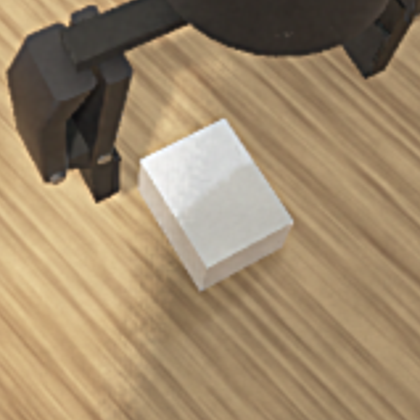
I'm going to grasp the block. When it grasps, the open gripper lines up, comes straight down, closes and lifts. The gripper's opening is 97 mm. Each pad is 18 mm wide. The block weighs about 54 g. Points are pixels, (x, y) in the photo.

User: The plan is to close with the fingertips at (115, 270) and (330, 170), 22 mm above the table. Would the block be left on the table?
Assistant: No.
